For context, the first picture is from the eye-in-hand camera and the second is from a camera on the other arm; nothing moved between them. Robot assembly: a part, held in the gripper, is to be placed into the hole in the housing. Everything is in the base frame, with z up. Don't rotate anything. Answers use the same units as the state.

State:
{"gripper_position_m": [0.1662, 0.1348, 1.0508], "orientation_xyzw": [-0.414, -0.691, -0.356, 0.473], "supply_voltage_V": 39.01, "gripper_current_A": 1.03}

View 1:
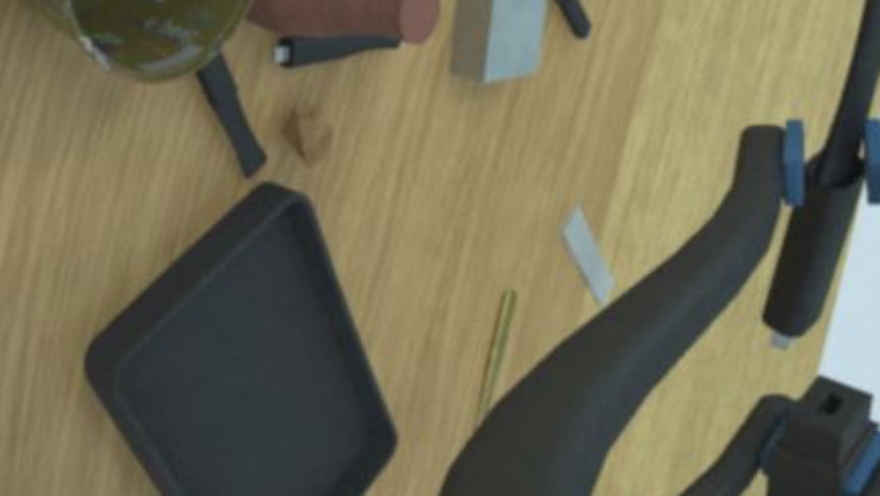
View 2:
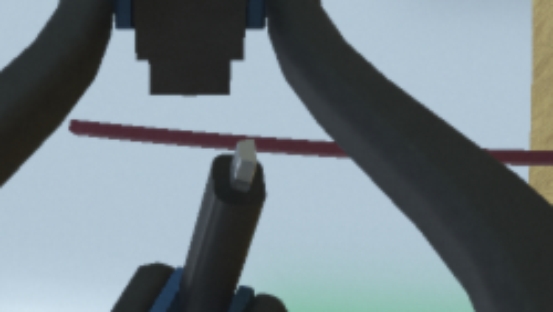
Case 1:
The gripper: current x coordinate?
0.1662
